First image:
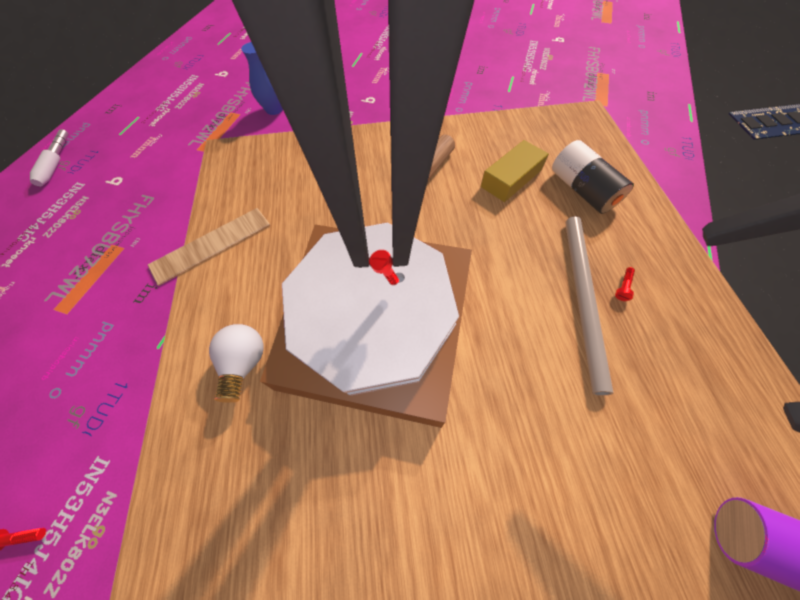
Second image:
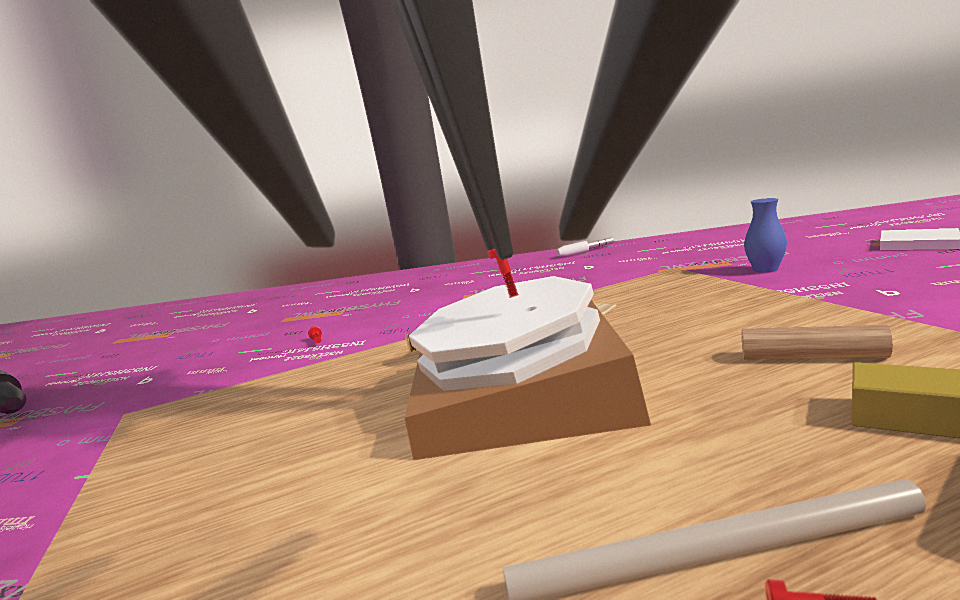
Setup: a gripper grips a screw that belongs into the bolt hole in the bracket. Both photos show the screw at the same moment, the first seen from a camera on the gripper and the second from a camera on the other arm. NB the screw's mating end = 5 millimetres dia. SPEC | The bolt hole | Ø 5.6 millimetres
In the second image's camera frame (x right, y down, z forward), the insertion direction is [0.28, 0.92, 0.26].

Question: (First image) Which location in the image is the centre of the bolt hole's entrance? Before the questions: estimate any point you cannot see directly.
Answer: (399, 277)
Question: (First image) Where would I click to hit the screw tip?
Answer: (394, 281)
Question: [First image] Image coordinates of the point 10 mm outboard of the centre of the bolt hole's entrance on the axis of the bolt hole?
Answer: (398, 268)
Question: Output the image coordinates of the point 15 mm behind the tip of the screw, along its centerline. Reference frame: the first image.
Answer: (384, 267)
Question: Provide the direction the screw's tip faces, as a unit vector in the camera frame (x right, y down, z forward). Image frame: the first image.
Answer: [0.24, 0.34, 0.91]
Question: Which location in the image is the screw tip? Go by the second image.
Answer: (514, 296)
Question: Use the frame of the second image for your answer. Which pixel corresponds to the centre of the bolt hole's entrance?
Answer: (530, 309)
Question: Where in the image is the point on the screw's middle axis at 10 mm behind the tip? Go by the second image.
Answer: (507, 274)
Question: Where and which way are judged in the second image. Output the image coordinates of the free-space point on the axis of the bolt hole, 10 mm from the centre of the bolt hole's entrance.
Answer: (524, 288)
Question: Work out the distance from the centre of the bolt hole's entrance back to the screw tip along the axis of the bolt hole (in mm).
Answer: 7
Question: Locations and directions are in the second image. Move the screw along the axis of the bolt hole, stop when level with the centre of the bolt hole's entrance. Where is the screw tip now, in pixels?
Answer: (518, 311)
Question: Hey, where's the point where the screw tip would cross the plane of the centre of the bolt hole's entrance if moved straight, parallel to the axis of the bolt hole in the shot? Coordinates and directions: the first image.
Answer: (395, 287)
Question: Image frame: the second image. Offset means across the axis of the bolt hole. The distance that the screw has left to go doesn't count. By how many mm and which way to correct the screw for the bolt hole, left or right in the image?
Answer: 5 mm right
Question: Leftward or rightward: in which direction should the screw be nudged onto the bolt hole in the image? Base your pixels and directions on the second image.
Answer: Rightward
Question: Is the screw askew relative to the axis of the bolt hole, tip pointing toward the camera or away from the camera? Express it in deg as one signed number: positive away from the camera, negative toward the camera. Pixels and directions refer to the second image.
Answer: -11
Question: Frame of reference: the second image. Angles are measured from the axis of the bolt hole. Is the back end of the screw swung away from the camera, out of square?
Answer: Yes
